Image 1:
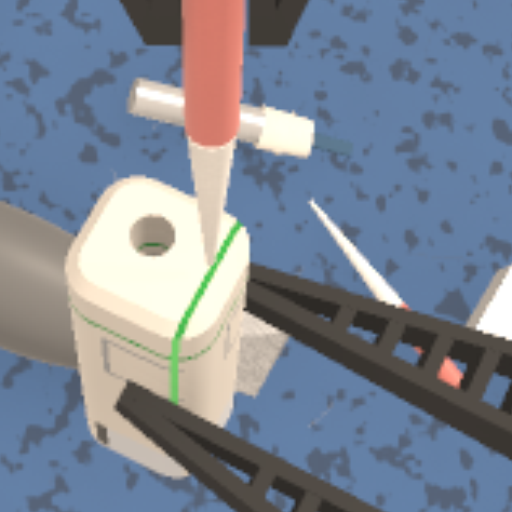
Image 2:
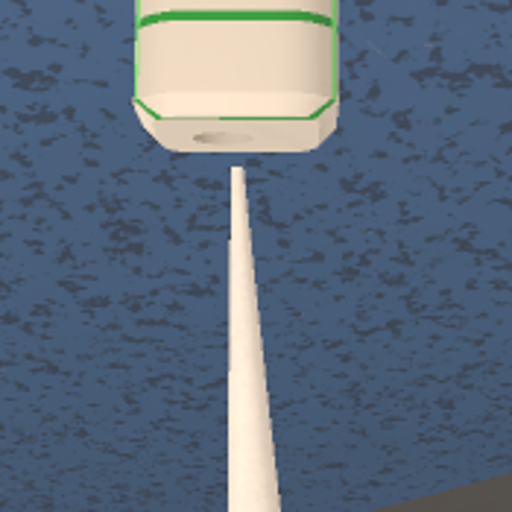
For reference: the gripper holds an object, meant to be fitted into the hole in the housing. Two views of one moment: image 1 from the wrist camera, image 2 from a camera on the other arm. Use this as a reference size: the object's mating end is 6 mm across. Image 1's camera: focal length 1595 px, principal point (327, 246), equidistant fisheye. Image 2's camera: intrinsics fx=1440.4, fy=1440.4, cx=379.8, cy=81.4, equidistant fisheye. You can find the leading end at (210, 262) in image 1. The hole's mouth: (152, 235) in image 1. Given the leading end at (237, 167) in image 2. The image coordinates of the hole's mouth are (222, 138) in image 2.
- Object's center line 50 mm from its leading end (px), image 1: (212, 95)
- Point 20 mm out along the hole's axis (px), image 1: (151, 172)
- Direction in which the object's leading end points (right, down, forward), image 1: [-0.07, 0.38, 0.92]
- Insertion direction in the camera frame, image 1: [-0.09, 0.42, 0.90]
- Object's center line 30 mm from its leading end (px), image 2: (251, 459)
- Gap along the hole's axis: 5.1 mm
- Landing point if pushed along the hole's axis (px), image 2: (237, 118)
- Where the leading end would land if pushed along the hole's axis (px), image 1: (209, 276)

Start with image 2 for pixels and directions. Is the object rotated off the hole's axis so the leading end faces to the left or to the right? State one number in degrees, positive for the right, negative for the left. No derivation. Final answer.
-3

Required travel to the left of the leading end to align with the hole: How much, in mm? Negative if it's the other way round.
1.6

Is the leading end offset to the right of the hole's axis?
Yes

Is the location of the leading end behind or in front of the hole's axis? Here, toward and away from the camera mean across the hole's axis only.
In front

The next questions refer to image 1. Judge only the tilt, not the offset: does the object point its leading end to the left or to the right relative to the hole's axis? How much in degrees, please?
Right, 1°
